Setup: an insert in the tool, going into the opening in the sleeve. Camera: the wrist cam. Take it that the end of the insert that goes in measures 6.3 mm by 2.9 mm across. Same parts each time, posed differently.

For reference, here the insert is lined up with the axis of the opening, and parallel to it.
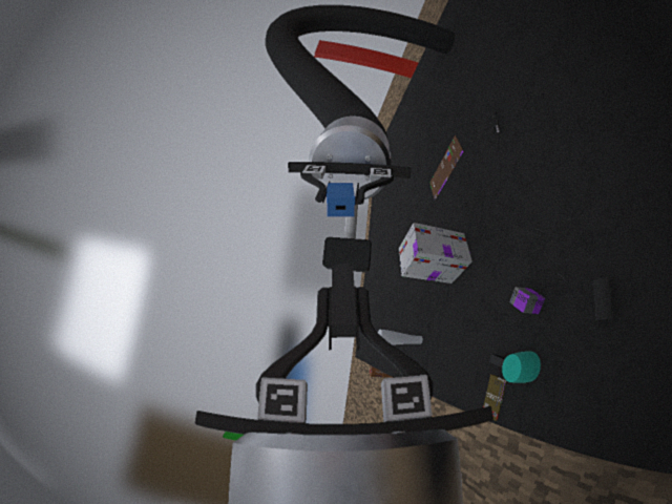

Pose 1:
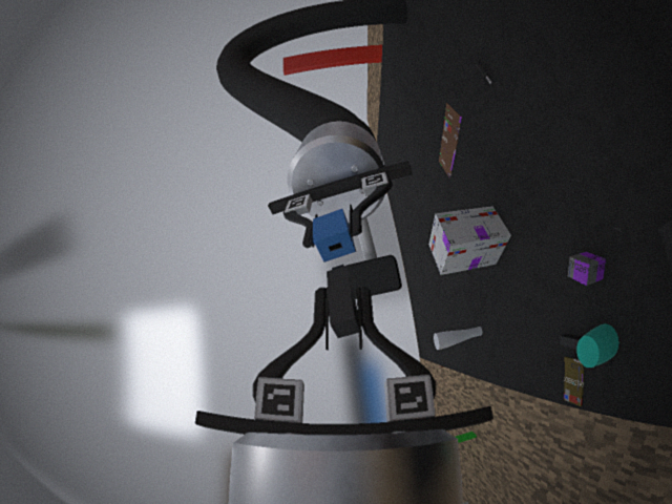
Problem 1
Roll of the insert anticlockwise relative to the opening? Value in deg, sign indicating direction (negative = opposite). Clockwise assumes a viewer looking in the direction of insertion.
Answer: -1
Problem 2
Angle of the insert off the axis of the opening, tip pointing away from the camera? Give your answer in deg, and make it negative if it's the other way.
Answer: 2
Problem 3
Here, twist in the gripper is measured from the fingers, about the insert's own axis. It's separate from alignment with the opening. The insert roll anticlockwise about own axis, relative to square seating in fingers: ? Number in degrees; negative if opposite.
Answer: 18
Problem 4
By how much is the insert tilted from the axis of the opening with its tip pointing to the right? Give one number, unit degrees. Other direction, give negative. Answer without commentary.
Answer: 1
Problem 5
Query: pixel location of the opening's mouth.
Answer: (335, 247)

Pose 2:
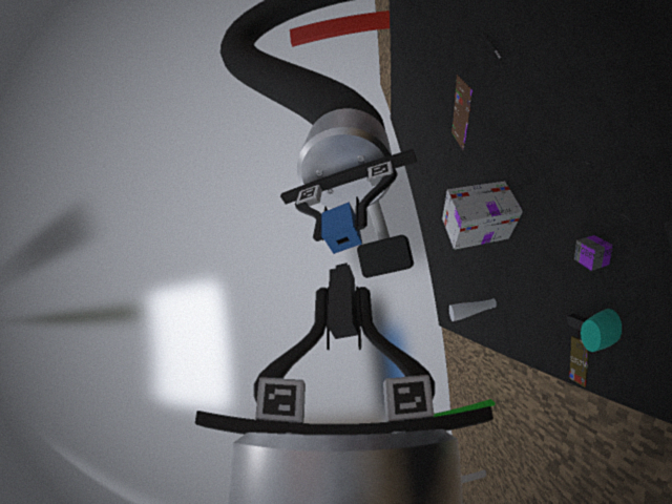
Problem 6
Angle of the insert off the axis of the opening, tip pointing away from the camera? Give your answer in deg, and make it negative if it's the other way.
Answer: 5
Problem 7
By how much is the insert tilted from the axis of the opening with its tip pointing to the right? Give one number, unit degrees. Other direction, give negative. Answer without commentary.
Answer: 3
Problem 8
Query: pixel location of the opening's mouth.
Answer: (342, 240)

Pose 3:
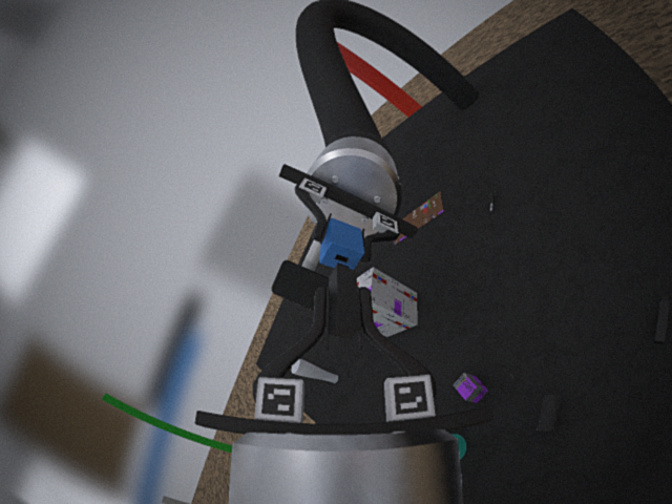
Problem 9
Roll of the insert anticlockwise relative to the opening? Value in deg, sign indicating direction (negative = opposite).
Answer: 0
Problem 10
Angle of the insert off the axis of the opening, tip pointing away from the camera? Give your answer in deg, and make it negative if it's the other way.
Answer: 0
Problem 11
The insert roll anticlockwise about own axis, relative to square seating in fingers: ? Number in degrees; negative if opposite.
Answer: -25
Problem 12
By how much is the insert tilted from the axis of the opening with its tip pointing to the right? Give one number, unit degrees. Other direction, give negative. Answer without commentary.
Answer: 0
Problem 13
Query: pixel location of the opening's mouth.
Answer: (341, 258)
